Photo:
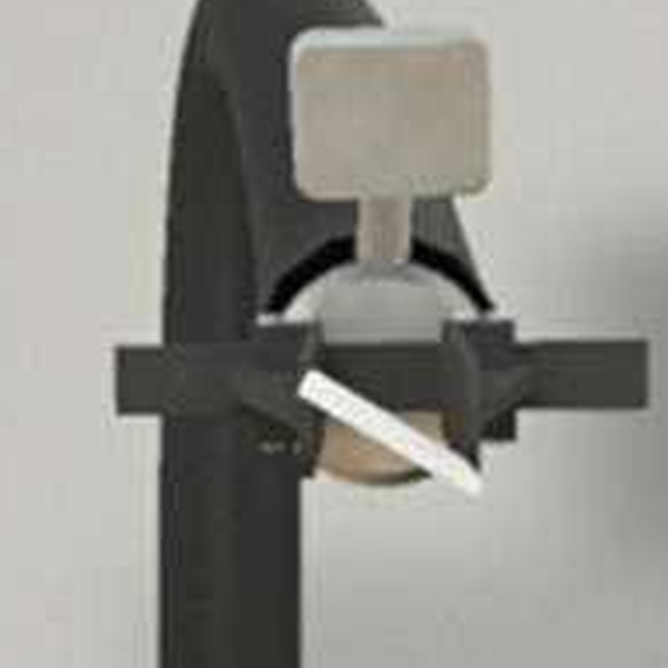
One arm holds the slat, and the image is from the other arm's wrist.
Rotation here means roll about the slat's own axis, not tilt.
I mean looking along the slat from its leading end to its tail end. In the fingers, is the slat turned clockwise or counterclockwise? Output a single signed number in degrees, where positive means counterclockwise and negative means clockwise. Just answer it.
-31

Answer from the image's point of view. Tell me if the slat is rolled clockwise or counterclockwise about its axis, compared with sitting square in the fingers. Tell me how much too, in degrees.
Clockwise, 31°

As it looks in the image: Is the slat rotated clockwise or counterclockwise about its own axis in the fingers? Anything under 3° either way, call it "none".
Clockwise

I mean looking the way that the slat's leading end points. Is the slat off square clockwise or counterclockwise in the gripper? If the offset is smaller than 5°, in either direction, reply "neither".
Counterclockwise

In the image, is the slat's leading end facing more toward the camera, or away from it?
Toward
